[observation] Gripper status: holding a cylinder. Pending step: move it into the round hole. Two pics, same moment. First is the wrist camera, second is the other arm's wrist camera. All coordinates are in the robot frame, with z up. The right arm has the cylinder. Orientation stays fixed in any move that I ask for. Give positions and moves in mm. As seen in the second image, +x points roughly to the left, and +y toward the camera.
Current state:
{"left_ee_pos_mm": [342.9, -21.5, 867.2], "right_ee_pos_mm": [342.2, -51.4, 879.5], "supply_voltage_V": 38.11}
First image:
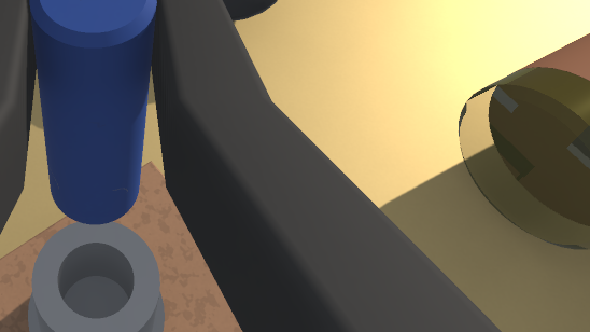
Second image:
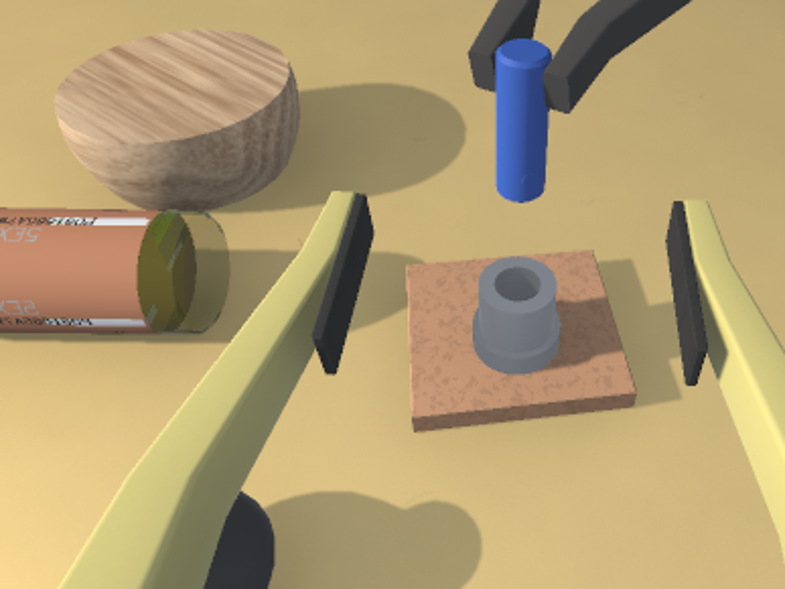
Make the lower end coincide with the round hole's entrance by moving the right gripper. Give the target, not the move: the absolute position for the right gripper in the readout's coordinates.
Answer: [342.2, -51.4, 845.5]
